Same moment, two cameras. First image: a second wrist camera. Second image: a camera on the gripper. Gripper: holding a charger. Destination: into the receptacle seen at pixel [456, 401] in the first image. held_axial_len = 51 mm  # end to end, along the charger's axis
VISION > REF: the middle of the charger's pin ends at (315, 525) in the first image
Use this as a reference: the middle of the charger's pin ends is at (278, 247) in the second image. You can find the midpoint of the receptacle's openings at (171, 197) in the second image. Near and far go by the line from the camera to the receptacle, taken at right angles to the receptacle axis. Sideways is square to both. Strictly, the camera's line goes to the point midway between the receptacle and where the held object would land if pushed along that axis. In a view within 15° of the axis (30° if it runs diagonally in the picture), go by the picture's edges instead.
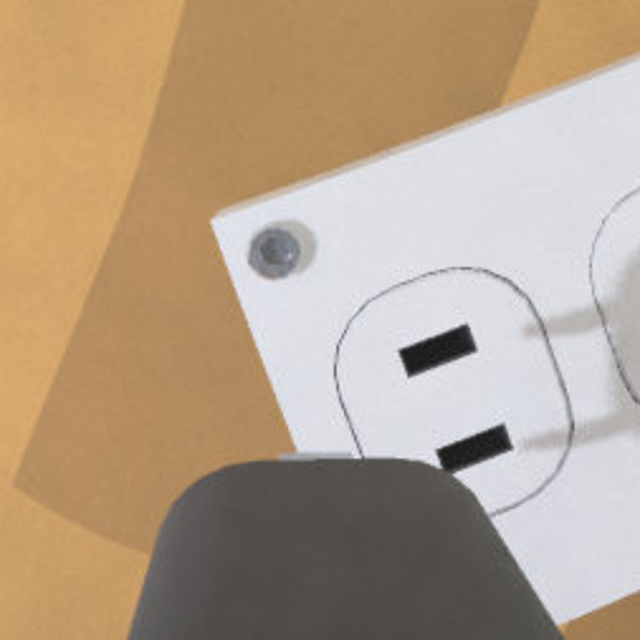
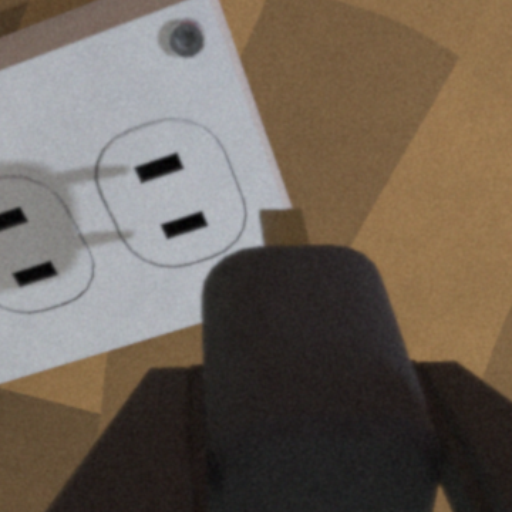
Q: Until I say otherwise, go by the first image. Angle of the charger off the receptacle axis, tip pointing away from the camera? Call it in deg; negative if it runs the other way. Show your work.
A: Tip at (315, 525)
20 mm back along its center line: (327, 617)
If it were straight, that would be at (327, 617)
The difference has a component of 0.0 px further from the camera
At about 12.26 px/mm, that's 0.0 / 12.26 = 0.0 mm
Its tail end leans asin(0.0 / 20) = 0° that way
So: 0
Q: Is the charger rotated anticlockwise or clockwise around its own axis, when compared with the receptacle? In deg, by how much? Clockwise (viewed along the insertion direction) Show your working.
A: Across its tip, its midline runs from (279, 525) to (351, 524)
Matched to the receptacle, that would run from (282, 536) to (349, 513)
So it's rolled about 19° clockwise
So: 19° clockwise
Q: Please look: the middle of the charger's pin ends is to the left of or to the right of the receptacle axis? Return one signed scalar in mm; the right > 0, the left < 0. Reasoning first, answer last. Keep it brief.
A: Tip at (315, 525), receptacle at (456, 401)
Gap along the axis ≈ 25.6 mm
Pushed straight in, it lands at (306, 448)
Its miss has a component of 157.4 px to the left
Scale that way ≈ 9.0 px/mm
Offset = 157.4 / 9.0 = 17.5 mm
So: -17.5
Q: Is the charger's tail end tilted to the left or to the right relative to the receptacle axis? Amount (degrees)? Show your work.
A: Tip at (315, 525)
20 mm back along its center line: (327, 617)
If it were straight, that would be at (327, 617)
The difference has a component of 0.0 px to the right
At about 14.11 px/mm, that's 0.0 / 14.11 = 0.0 mm
Its tail end leans asin(0.0 / 20) = 0° that way
So: 0°
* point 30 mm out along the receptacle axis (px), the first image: (516, 479)
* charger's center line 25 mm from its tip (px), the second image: (296, 351)
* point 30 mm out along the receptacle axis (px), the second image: (169, 293)
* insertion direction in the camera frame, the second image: [-0.02, -0.56, 0.83]
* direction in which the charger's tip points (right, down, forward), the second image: [-0.02, -0.56, 0.83]
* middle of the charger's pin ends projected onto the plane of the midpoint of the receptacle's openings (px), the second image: (264, 171)
